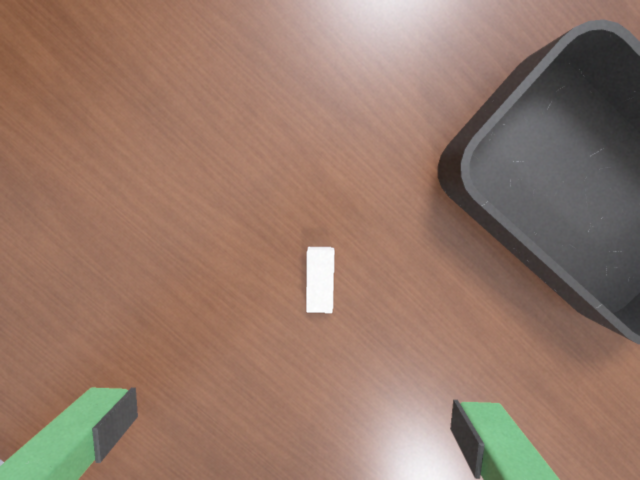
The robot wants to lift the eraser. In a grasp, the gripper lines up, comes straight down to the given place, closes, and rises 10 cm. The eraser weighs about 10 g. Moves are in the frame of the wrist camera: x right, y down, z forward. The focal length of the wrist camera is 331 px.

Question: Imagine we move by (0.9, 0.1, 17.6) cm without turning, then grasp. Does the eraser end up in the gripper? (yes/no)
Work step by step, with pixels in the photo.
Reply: Open fingertips: (261, 302) and (379, 306)
Their height above the table: 0.6 cm
Way in: clear.
The fingers overlap it by 0.5 cm from their tips.
Width at the pads: 2.0 cm
Once gripped, the pads press on it head-on.
Weight: about 10 g
Center of mass: (320, 279), 2.3 cm horizontally from the middle of where it's gripped
The pads can hold that.
Answer: yes

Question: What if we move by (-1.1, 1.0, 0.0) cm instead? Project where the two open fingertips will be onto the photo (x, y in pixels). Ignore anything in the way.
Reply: (103, 432) and (416, 445)

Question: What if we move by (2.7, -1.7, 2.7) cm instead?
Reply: (241, 327) and (492, 336)
